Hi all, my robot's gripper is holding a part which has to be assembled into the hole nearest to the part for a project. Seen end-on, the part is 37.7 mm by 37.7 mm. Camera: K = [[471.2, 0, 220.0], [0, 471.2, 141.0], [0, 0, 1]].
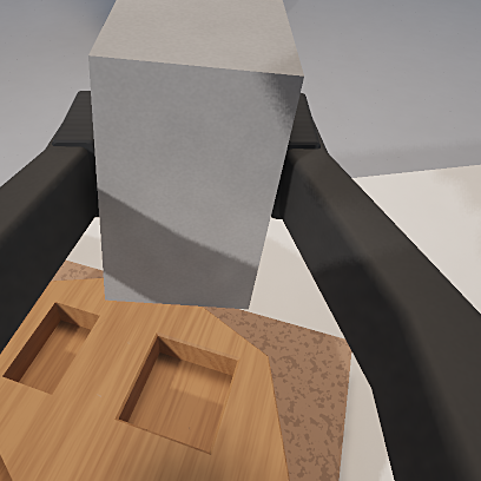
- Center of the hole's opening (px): (181, 387)
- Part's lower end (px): (182, 248)
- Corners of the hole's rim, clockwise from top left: (157, 334), (237, 359), (209, 451), (118, 417)
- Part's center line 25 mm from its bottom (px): (187, 186)
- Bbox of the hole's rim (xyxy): [118, 334, 237, 451]
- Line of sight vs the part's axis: 40°
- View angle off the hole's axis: 28°
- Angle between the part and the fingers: 88°
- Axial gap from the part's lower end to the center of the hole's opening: 91 mm
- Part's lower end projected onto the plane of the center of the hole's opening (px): (190, 402)
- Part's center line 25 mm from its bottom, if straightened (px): (179, 183)
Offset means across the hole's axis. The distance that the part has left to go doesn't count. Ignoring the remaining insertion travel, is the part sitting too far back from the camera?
No.
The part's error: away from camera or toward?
Toward the camera.
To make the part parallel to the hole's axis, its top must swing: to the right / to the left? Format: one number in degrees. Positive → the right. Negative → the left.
-5
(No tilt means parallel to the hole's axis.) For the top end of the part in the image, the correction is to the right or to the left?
left
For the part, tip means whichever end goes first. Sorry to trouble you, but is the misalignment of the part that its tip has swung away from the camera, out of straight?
Yes
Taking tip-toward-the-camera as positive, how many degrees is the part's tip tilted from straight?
-2 degrees
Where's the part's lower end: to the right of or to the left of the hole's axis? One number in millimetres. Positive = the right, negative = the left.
3
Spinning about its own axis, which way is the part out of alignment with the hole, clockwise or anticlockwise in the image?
It's out anticlockwise.
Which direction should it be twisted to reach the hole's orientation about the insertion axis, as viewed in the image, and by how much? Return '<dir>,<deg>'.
clockwise,18
